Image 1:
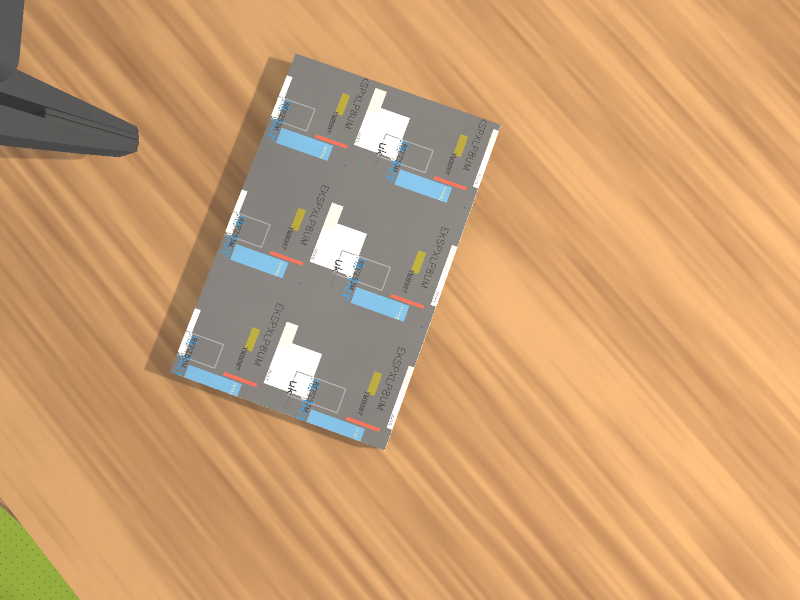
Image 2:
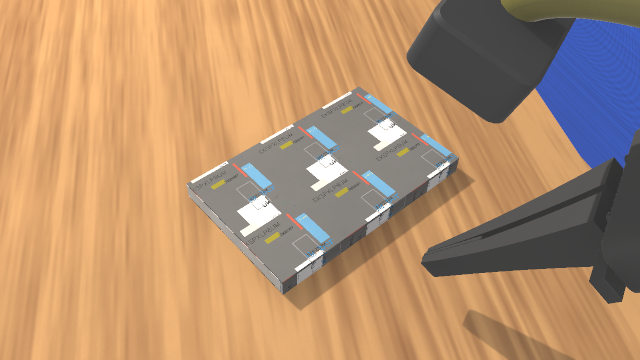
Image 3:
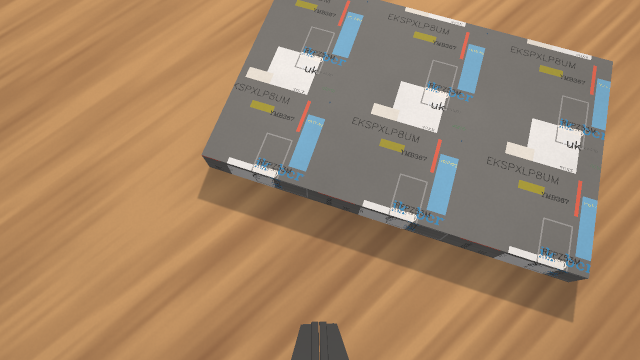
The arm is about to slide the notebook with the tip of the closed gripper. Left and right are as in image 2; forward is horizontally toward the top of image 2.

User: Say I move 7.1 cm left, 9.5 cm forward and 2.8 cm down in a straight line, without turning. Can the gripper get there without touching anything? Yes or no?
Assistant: No
